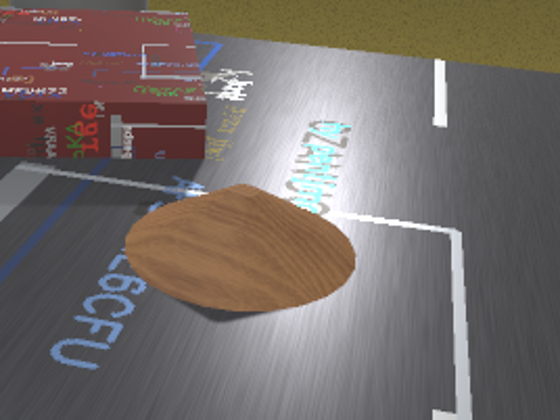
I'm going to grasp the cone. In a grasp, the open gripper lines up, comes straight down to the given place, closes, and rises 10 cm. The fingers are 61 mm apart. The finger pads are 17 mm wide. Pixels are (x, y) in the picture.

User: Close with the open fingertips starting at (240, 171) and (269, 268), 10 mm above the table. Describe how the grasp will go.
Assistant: It slips out of the fingers as they lift.
